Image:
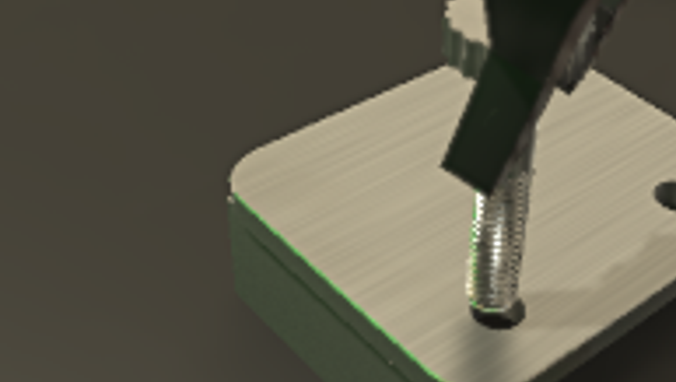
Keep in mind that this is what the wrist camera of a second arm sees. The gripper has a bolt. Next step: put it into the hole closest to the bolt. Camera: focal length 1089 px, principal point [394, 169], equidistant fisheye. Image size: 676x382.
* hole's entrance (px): [498, 309]
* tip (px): [491, 295]
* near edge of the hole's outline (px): [495, 330]
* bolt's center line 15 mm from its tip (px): [498, 233]
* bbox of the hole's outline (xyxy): [470, 290, 525, 330]
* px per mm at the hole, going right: 5.2
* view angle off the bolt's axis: 48 degrees
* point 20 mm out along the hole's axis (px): [508, 231]
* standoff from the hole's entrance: 4.3 mm
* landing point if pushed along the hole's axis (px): [489, 311]
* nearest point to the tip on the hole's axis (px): [500, 293]
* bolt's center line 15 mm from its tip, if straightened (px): [498, 236]

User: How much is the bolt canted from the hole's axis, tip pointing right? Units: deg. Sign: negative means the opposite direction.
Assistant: 0
